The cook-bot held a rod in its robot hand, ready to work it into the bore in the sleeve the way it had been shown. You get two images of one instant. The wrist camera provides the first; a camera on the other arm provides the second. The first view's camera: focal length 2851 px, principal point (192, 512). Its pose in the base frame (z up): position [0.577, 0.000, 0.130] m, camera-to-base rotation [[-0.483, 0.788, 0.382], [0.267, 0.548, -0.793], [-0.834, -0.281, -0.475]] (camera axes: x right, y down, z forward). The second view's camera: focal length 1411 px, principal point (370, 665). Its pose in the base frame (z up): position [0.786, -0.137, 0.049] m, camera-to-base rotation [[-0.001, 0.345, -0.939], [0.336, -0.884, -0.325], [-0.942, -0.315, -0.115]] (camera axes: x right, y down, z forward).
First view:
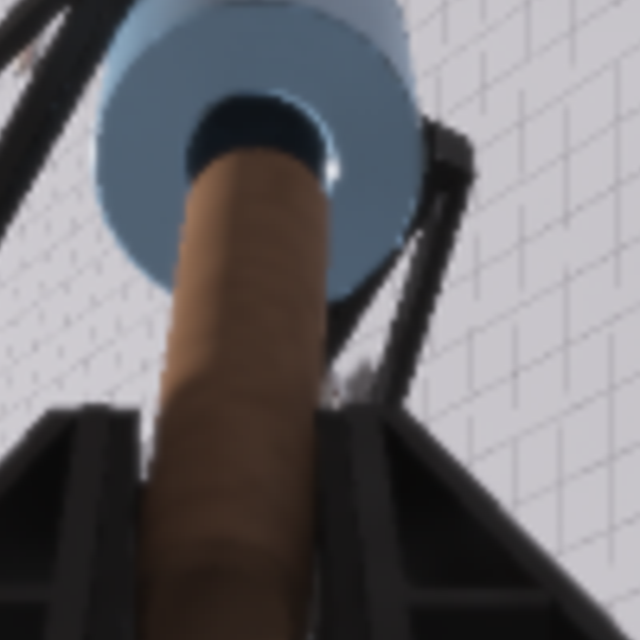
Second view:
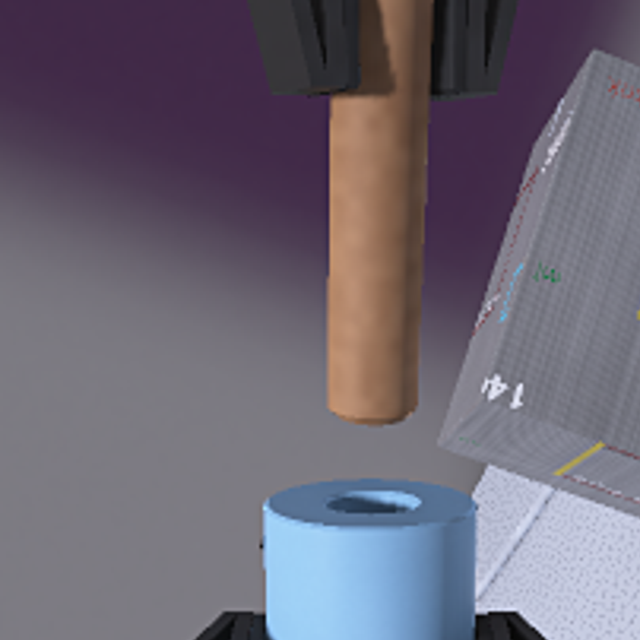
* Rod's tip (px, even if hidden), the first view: (258, 208)
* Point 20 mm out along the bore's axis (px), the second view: (370, 316)
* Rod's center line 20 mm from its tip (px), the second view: (376, 224)
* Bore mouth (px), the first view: (257, 164)
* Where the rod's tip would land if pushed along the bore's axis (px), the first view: (259, 164)

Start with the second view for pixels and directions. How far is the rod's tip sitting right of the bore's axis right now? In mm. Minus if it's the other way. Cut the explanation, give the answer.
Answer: +0.2
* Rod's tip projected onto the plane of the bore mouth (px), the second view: (372, 501)
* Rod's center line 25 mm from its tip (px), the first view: (241, 386)
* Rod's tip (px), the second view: (372, 415)

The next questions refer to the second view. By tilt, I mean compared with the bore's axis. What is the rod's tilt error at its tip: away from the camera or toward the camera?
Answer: The tip is off by 7° away from the camera.

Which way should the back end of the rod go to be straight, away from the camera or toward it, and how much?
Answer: Away from the camera, 7 degrees.
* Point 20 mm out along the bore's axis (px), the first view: (254, 261)
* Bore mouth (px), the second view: (370, 501)

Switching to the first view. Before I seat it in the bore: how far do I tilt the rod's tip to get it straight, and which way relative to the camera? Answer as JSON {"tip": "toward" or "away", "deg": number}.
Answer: {"tip": "away", "deg": 6}

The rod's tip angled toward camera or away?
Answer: toward
